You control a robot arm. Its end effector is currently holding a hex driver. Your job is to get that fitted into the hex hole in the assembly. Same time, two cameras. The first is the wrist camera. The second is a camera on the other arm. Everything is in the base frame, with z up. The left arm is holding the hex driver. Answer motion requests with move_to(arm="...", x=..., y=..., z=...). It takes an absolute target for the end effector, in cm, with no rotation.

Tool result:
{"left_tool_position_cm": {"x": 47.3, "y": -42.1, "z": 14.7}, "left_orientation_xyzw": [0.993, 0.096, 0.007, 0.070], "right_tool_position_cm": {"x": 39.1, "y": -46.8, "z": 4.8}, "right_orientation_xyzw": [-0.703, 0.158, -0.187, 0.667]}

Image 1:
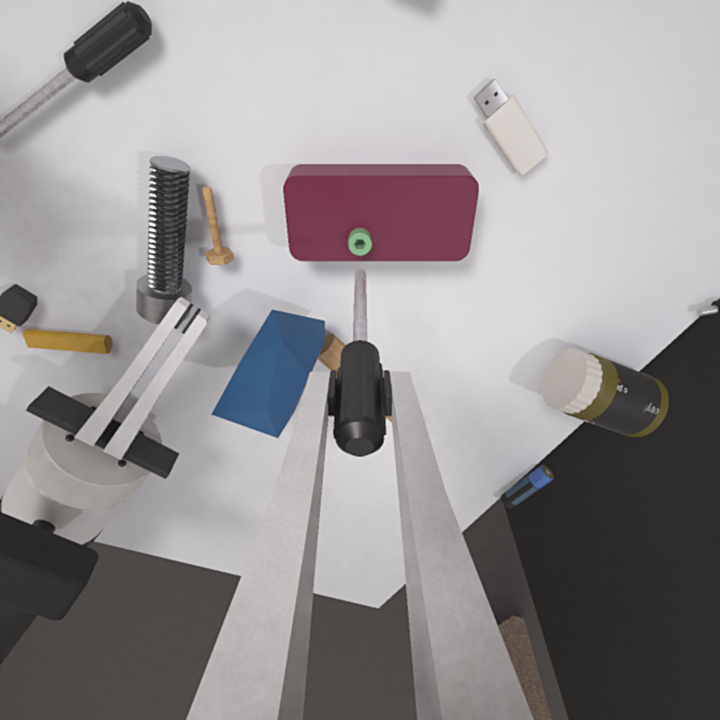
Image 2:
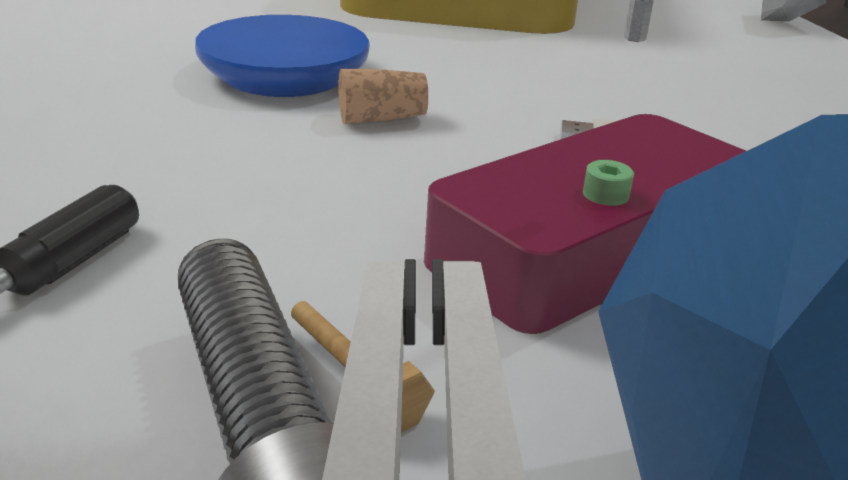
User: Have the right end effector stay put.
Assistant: move_to(arm="right", x=39.1, y=-46.8, z=4.8)
